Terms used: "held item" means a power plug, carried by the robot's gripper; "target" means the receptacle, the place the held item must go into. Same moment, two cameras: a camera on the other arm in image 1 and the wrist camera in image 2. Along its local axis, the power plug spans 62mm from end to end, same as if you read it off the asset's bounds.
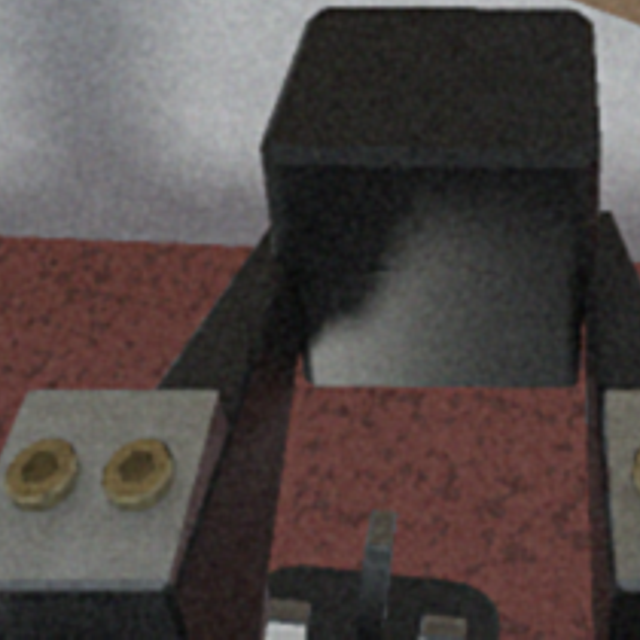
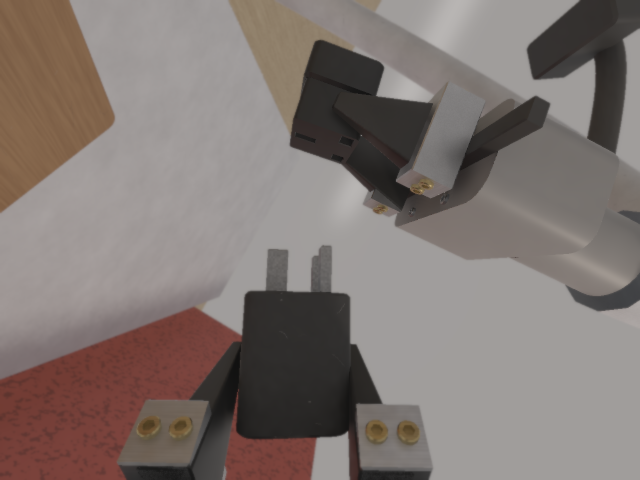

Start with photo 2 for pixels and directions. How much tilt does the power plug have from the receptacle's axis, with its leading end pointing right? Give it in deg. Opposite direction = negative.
-15
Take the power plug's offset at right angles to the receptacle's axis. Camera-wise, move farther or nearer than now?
Farther
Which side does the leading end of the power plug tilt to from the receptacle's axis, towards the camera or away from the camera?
Away
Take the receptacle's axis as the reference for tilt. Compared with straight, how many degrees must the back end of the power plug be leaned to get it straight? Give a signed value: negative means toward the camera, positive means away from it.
+6°
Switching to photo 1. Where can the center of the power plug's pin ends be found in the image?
[374, 564]
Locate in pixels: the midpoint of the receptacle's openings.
[450, 297]
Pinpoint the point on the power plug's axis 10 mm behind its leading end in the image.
[368, 621]
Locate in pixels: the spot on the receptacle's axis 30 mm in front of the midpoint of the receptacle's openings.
[456, 455]
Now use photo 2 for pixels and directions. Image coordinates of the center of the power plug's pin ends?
[297, 250]
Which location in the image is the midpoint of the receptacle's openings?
[321, 143]
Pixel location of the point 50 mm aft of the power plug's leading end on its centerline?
[292, 384]
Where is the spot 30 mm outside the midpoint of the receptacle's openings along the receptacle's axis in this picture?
[301, 207]
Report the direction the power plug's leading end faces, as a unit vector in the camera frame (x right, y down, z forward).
[0.02, -0.98, 0.21]
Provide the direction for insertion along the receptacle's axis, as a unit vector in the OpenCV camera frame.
[0.29, -0.95, 0.13]
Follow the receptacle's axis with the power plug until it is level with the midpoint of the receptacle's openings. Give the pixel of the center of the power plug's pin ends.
[332, 135]
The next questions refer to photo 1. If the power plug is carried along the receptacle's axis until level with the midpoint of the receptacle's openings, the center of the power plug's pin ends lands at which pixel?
[350, 315]
